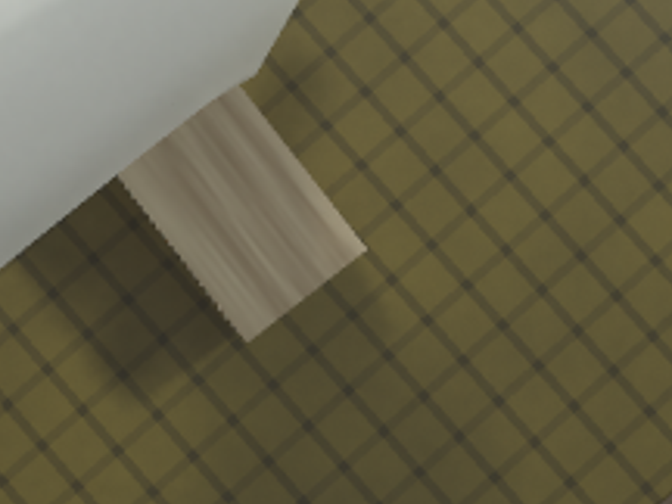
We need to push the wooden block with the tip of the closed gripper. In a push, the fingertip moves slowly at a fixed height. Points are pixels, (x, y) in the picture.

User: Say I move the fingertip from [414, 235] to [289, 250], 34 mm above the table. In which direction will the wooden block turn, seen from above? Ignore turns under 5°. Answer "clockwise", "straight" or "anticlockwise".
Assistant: clockwise
